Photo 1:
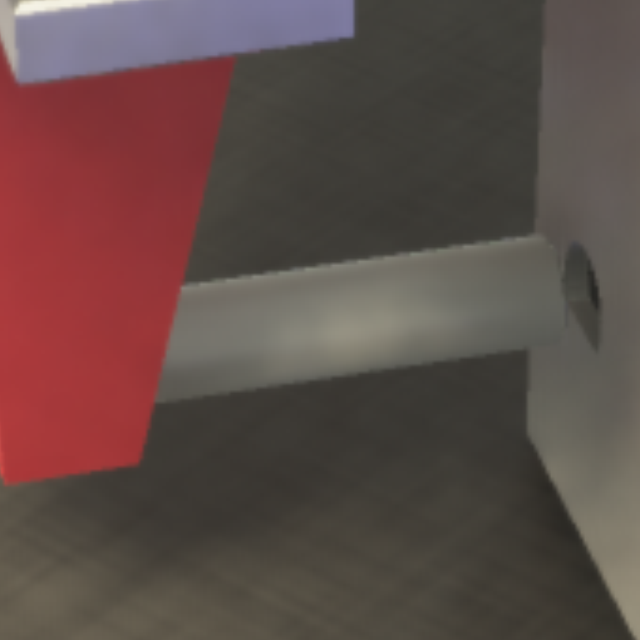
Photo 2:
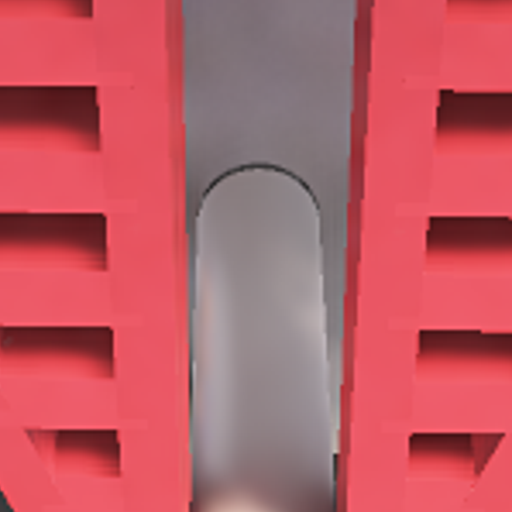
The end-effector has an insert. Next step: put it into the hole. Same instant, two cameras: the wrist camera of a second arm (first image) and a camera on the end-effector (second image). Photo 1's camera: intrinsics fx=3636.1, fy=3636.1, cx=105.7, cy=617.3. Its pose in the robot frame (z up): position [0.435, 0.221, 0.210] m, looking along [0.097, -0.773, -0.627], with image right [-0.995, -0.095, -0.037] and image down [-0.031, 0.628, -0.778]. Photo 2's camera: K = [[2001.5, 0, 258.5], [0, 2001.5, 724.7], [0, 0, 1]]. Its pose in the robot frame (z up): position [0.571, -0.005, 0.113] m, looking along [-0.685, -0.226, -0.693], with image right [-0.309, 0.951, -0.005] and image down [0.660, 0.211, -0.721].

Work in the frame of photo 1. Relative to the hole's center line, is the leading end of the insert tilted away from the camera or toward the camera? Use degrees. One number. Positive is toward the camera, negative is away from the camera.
-1
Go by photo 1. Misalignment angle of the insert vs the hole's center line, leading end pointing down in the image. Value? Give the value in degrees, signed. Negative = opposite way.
0
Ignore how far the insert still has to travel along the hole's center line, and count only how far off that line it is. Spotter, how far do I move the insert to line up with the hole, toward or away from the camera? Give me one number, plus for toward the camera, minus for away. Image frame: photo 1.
-0.8 mm
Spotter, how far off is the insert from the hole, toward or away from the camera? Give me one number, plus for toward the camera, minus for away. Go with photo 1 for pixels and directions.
+0.8 mm
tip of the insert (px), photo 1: (549, 290)
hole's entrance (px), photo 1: (582, 299)
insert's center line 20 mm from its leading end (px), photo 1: (333, 322)
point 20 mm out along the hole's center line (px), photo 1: (367, 332)
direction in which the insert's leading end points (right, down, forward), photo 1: [0.97, -0.15, 0.16]
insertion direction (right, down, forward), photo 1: [0.98, -0.16, 0.14]
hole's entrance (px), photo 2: (258, 219)
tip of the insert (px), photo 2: (258, 223)
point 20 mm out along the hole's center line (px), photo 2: (256, 350)
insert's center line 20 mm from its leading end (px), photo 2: (260, 352)
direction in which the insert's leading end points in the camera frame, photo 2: [-0.01, -0.68, 0.74]
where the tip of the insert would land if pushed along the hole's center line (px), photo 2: (258, 203)
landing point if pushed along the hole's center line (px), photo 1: (583, 285)
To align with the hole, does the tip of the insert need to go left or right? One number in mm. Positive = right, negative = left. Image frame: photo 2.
0.0
